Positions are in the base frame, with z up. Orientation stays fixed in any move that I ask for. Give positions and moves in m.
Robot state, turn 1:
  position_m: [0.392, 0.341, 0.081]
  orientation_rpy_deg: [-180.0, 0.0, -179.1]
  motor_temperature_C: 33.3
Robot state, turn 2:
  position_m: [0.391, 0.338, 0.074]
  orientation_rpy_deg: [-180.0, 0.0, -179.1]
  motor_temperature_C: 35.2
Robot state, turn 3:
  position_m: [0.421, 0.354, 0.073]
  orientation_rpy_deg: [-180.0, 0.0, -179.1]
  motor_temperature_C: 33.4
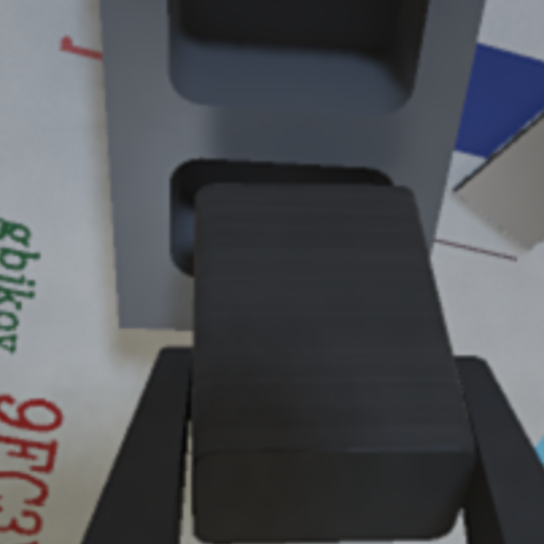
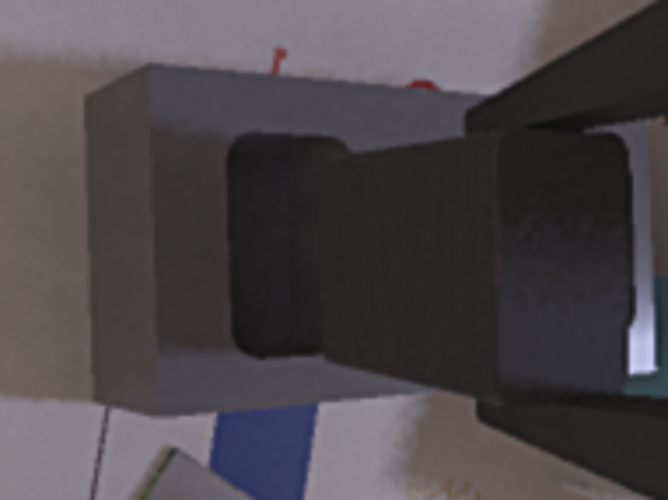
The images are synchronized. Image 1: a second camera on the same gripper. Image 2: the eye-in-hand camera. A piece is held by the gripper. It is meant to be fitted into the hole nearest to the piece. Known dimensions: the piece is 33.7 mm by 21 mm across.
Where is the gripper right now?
[0.421, 0.354, 0.073]
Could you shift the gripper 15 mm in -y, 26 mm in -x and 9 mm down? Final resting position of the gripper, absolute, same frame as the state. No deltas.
[0.395, 0.339, 0.064]
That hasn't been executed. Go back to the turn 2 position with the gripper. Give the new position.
[0.391, 0.338, 0.074]
